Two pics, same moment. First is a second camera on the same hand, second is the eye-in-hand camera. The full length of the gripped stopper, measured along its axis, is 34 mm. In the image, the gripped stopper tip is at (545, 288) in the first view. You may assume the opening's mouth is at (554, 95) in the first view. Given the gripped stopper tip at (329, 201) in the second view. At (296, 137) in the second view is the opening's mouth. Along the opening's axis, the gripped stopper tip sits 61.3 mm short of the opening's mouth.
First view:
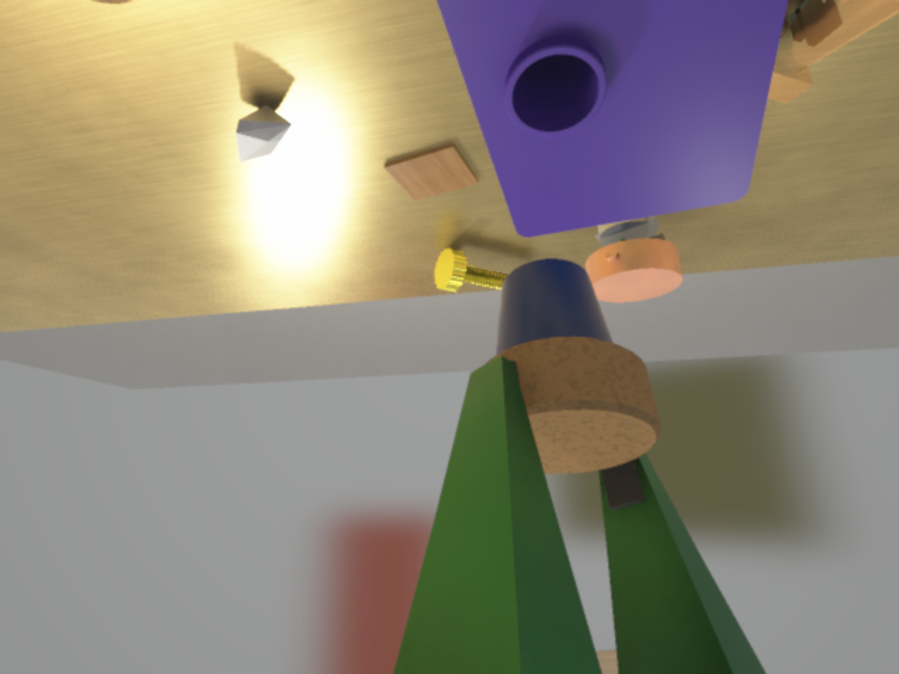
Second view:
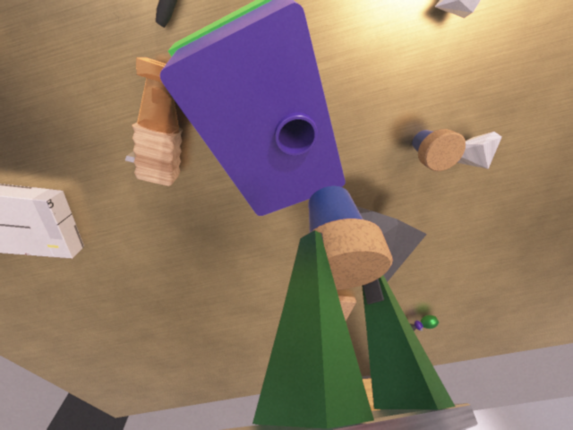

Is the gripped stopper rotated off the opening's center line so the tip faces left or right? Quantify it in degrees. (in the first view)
Left, 4 degrees
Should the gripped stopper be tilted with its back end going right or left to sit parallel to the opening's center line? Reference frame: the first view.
Left
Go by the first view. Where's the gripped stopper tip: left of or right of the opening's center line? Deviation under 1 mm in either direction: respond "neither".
Left
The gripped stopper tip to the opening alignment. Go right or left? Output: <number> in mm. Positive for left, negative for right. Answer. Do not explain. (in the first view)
-4.4
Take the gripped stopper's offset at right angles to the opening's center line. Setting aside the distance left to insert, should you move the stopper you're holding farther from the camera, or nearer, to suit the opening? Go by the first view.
Nearer
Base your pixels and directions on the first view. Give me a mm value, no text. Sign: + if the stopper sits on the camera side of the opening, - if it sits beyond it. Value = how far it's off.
-1.1
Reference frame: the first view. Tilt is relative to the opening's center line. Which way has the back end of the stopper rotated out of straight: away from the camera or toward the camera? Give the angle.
Toward the camera, 3°
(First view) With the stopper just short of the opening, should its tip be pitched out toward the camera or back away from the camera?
Out toward the camera
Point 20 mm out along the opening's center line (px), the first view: (558, 146)
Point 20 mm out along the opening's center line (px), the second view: (302, 154)
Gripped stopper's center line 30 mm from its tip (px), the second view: (345, 262)
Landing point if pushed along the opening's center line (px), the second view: (303, 133)
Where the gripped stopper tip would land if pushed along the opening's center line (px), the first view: (538, 102)
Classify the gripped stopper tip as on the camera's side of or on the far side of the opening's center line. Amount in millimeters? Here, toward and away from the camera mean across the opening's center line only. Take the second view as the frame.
Camera's side, 0.6 mm
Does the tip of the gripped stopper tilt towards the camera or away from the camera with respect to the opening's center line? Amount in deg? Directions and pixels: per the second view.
Towards, 3 degrees
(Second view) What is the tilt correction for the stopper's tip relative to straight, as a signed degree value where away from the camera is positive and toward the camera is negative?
+3°
